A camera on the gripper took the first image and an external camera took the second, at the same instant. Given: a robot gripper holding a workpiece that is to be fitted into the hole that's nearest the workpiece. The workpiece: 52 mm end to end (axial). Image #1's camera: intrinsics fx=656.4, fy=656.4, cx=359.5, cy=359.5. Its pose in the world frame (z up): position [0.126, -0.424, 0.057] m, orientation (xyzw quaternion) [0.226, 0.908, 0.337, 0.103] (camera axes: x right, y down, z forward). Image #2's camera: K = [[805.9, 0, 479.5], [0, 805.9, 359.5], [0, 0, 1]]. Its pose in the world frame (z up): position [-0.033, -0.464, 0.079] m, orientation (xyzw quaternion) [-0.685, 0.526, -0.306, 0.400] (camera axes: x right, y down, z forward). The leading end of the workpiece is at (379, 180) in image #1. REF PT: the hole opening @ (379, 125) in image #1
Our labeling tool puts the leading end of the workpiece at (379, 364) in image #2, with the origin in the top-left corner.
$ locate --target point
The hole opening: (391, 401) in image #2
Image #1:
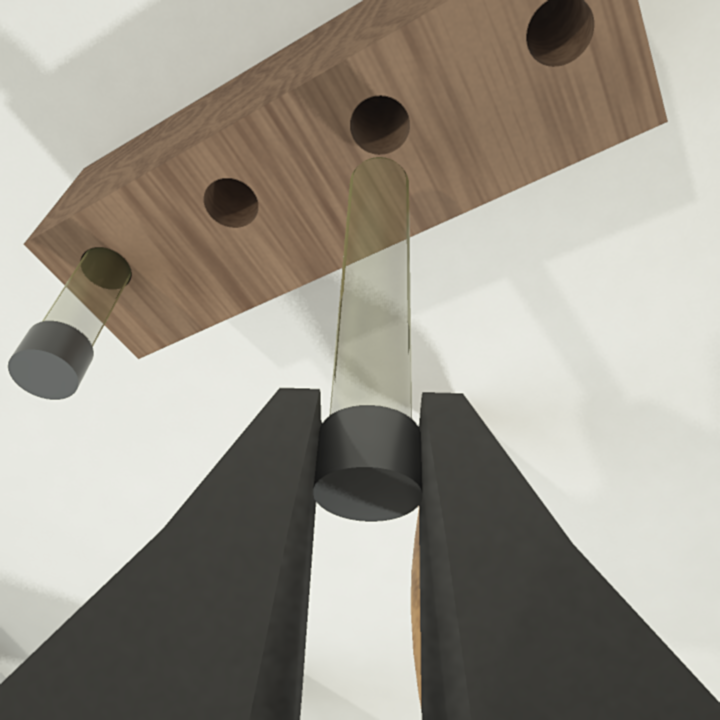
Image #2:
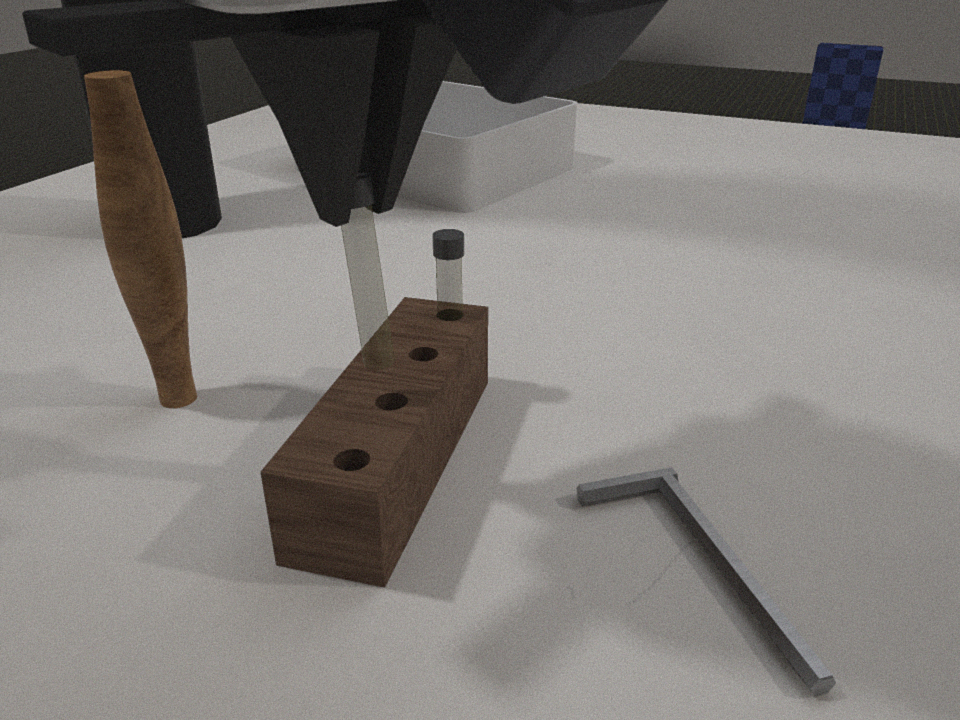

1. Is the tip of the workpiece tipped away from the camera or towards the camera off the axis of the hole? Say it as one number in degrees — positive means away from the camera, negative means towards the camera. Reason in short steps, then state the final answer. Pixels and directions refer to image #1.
If it were straight, the workpiece would be seen about 26° from end-on
It's seen about 34° from end-on
Its tail end leans 34 - 26 = 8° away from the camera, so its tip points towards the camera
=> -8

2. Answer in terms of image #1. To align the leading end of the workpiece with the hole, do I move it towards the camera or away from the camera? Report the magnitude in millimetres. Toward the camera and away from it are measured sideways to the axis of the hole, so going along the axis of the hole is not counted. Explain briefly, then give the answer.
Image #1: tip at (379, 180), hole at (379, 125)
Image #2: tip at (379, 364), hole at (391, 401)
Let g be the gap along the axis, d the offset away from image #1's camera, and s the offset to the right in image #1
s ≈ 0.2 mm
In image #1 it looks 7.6 mm out along the axis: 0.37 g + 0.93 d = 7.6
In image #2 it looks 10.5 mm out along the axis: 0.85 g + 0.42 d - 0.33 s = 10.5
Solving: g = 10.4 mm, d = 4.0 mm
=> towards, 4.0 mm

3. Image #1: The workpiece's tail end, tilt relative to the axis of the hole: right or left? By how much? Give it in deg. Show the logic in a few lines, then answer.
Tip at (379, 180)
50 mm back along its center line: (368, 477)
If it were straight, that would be at (372, 434)
The difference has a component of 3.3 px left
At about 10.76 px/mm, that's 3.3 / 10.76 = 0.3 mm
Its tail end leans asin(0.3 / 50) = 0° that way
=> 0°
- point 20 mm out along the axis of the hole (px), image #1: (378, 185)
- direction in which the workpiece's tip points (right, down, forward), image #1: [0.04, -0.75, 0.66]
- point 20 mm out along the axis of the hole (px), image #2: (387, 338)
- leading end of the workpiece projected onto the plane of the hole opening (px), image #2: (382, 396)
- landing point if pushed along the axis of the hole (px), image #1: (380, 150)

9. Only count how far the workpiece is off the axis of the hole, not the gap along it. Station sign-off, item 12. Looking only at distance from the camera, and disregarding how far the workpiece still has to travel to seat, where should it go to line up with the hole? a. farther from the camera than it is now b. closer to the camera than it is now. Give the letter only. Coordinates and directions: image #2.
b

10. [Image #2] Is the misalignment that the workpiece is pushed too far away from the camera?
Yes
